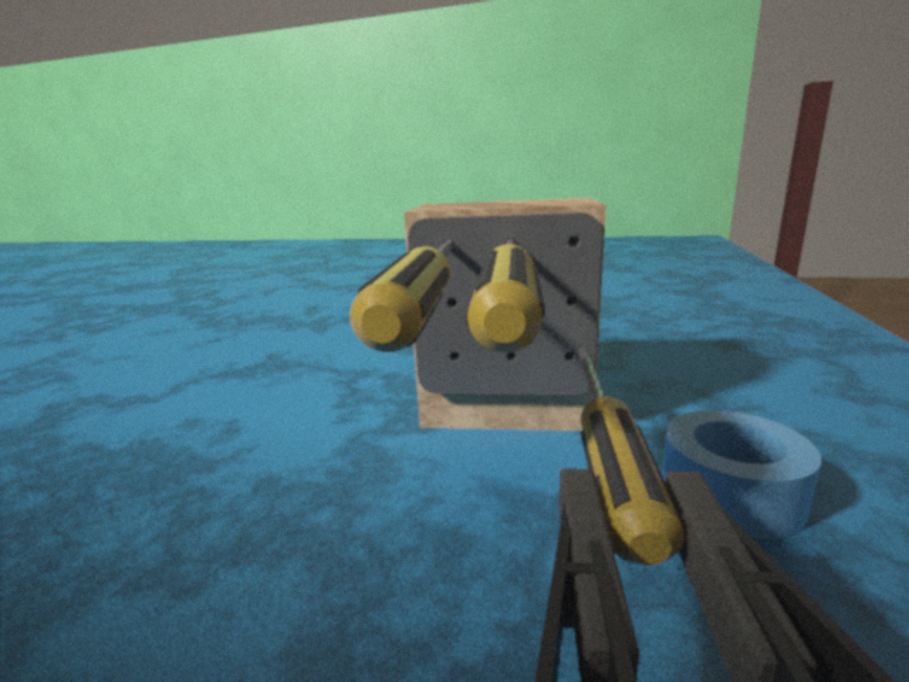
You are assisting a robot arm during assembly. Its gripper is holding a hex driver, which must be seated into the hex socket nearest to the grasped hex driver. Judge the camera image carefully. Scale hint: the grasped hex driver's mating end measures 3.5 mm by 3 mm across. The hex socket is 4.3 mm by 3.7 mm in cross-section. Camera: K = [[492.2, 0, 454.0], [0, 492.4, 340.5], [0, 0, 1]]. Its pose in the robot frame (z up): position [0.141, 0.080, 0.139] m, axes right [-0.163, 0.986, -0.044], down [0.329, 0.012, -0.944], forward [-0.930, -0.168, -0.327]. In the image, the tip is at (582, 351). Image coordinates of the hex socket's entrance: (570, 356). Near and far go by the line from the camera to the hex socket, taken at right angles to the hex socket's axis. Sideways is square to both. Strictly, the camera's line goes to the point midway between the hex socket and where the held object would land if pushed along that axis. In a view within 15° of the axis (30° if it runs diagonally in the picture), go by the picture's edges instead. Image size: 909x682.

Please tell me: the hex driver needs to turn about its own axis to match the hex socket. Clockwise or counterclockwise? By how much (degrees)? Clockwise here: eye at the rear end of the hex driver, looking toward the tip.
Hard to tell from this view: probably between 32.0 deg clockwise and 7.0 deg counterclockwise. A closer look or another angle would help.
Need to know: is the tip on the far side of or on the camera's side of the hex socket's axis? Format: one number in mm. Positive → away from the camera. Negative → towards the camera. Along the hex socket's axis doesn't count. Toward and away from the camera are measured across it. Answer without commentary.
-2.6
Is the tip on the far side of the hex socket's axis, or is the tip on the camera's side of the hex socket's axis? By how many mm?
camera's side, 2.6 mm
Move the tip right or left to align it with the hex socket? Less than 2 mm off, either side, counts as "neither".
left
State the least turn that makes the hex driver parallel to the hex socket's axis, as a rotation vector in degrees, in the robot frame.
[0, 0, 0]
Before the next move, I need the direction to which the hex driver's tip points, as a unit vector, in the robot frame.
[-1.00, -0.04, 0.00]
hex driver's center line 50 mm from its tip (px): (604, 415)
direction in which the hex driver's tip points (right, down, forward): [0.13, -0.33, 0.94]
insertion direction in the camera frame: [0.12, -0.33, 0.94]
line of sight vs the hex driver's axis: 21.5 deg
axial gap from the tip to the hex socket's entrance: 4.6 mm
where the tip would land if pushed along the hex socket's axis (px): (580, 346)
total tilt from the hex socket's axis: 0.4 deg
